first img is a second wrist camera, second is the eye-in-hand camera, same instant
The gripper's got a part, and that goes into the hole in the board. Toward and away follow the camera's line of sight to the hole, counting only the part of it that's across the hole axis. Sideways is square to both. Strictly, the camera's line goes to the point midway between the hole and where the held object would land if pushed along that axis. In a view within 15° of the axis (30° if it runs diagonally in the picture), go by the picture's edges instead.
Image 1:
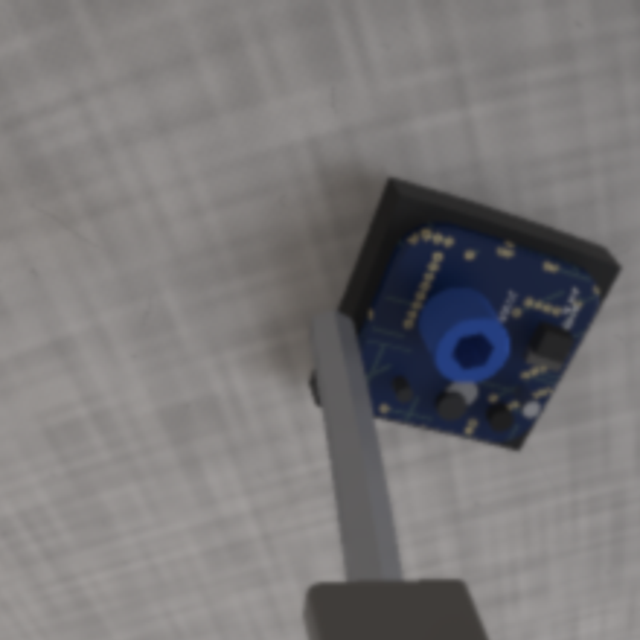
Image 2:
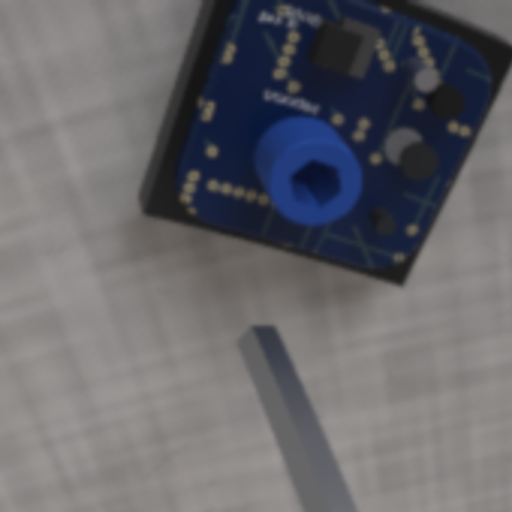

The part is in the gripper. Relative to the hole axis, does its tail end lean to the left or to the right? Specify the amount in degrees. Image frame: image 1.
6° left

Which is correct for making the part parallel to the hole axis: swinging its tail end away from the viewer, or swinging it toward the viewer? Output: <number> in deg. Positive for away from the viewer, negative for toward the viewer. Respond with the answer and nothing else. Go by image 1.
-2

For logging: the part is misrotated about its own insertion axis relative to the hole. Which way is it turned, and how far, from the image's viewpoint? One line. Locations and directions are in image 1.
counterclockwise 13 degrees

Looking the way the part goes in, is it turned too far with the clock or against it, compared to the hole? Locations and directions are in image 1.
Against it

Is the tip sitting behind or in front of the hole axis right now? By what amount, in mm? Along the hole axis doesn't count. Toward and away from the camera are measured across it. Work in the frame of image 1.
19.7 mm in front

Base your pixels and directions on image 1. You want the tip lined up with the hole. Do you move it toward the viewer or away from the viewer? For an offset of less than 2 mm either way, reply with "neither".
Away

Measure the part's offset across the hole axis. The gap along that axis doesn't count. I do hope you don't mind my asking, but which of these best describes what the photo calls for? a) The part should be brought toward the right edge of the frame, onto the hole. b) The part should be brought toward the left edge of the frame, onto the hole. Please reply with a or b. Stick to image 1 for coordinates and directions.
a

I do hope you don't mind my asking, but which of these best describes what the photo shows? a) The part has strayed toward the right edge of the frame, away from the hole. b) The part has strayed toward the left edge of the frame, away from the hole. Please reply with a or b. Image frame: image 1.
b
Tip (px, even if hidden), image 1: (330, 326)
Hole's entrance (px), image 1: (472, 351)
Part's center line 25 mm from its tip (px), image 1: (348, 419)
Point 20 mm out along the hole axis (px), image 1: (505, 416)
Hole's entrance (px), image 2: (316, 184)
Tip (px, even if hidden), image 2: (258, 340)
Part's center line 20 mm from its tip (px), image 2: (291, 414)
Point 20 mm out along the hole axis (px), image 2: (349, 239)
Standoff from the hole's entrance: 2.1 mm
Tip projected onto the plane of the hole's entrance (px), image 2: (256, 334)
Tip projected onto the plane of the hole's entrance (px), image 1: (327, 320)
